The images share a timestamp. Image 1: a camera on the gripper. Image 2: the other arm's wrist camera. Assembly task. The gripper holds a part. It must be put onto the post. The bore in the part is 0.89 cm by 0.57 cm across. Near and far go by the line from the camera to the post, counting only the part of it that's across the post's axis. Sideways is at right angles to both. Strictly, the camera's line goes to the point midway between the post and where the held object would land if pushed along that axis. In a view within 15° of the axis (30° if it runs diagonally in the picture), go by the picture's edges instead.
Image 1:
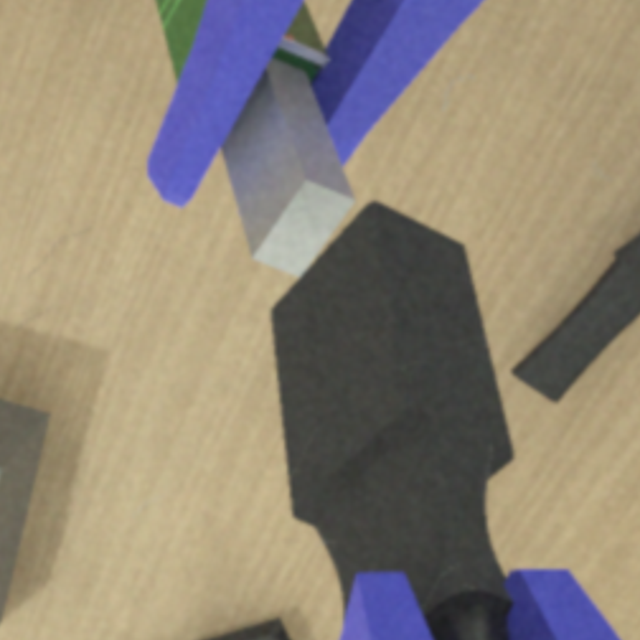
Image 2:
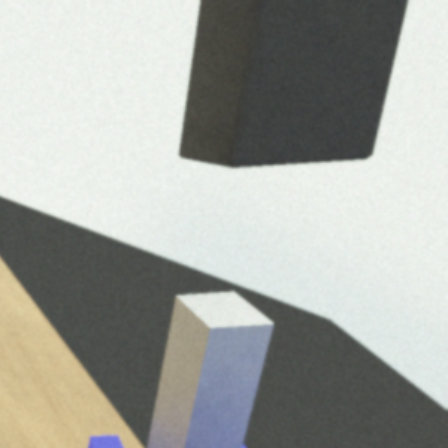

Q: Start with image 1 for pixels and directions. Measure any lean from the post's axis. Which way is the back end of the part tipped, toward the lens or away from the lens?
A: Away from the lens
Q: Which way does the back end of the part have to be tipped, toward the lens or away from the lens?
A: Toward the lens
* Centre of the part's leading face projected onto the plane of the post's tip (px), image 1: (334, 200)
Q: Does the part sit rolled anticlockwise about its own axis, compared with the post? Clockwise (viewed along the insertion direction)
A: No
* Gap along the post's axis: 13.1 mm
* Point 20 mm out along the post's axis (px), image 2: (280, 51)
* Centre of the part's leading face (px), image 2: (266, 159)
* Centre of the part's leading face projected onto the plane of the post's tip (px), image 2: (228, 323)
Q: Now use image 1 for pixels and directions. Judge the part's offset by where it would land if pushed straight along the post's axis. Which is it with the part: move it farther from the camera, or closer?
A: Move it farther from the camera, 1.5 mm.
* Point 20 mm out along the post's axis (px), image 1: (345, 355)
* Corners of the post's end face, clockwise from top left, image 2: (176, 295), (234, 292), (273, 323), (210, 327)
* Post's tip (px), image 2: (222, 309)
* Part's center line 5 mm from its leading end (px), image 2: (279, 86)
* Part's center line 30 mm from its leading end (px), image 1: (409, 546)
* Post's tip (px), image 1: (303, 230)
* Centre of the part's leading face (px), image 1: (364, 278)
